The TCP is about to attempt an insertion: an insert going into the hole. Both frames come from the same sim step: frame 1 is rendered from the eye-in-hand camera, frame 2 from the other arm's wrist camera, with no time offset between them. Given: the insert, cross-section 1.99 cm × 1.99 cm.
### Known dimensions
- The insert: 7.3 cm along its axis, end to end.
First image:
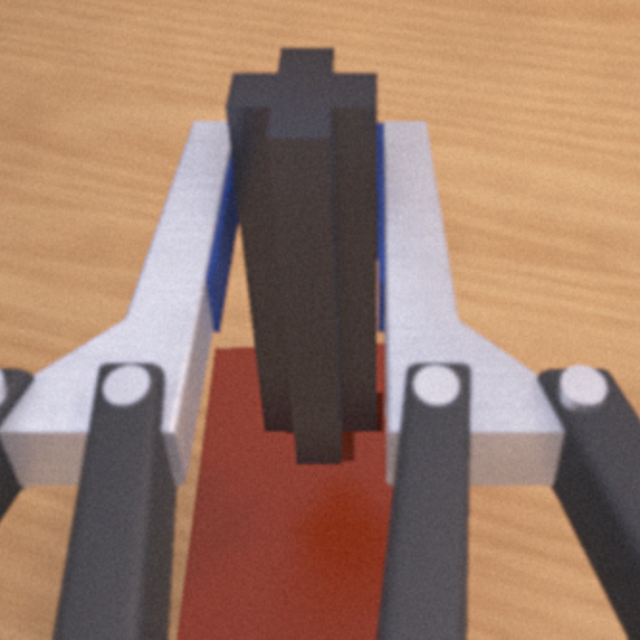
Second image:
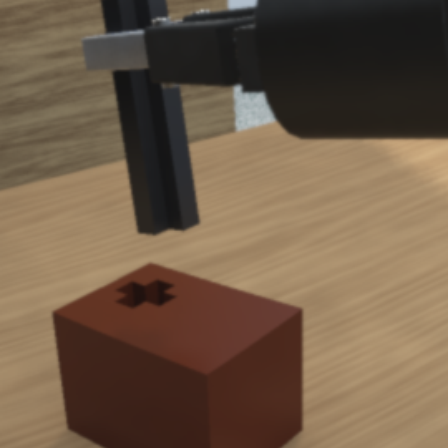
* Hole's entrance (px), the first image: (334, 412)
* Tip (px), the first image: (321, 412)
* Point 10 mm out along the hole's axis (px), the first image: (331, 390)
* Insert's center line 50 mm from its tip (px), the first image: (310, 214)
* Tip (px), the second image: (168, 225)
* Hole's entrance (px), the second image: (145, 293)
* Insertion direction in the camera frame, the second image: [0.09, 0.98, 0.19]
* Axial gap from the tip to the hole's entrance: 28 mm
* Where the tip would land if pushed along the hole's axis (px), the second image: (174, 304)
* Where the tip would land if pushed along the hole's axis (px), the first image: (332, 476)
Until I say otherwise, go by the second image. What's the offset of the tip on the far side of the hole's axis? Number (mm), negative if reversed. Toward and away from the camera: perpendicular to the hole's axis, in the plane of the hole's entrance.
-9
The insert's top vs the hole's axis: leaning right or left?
Left
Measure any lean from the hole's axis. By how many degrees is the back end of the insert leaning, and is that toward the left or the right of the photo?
4°, toward the left.
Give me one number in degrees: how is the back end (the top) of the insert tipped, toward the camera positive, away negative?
-7°
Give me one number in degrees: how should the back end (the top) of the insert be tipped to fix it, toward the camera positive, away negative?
+7°
